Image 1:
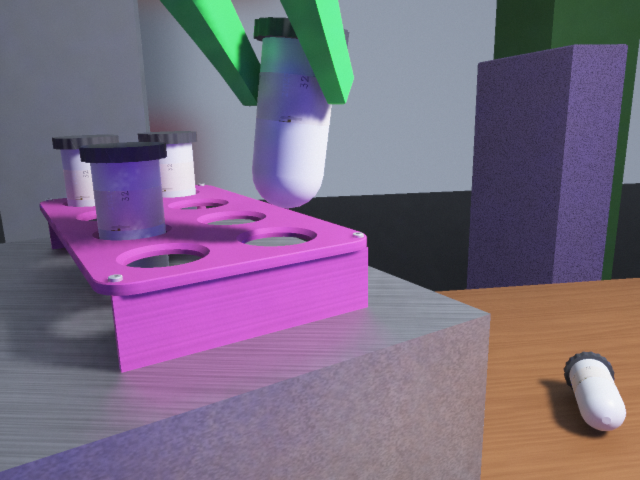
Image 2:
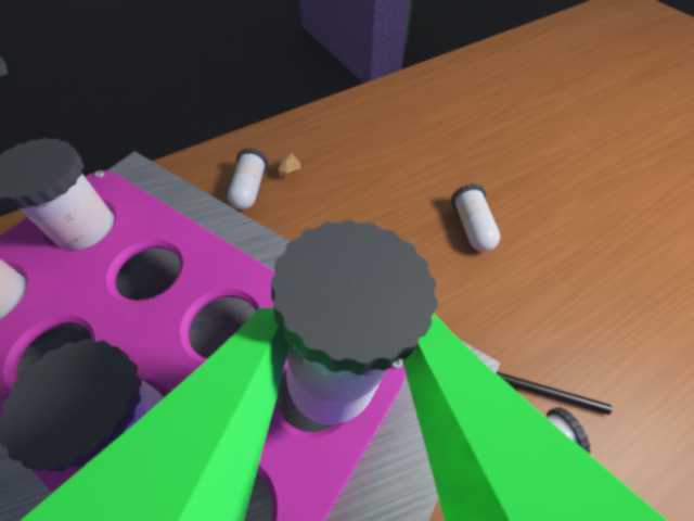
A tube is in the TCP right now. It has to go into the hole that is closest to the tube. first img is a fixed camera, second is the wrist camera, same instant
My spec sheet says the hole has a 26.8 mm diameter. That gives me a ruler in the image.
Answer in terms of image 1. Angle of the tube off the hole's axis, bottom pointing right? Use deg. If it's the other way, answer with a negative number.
-8

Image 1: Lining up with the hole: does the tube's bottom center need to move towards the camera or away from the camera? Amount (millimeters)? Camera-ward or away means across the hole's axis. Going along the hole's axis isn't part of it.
5.9 mm away

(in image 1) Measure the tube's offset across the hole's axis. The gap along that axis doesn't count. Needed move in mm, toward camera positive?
-5.9 mm
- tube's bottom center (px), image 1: (284, 206)
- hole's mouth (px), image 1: (277, 235)
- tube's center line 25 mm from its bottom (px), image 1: (291, 137)
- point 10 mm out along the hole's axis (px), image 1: (275, 210)
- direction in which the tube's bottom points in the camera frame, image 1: [-0.11, 0.97, 0.24]
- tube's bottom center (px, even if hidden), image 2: (327, 390)
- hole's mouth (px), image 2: (313, 389)
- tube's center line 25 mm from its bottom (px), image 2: (336, 359)
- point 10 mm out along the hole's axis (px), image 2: (311, 380)
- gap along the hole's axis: 12.3 mm
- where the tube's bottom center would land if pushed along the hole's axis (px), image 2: (329, 400)
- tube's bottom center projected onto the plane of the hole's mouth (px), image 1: (285, 239)

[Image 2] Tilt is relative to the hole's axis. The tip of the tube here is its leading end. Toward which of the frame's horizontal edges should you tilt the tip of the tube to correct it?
Toward the top edge
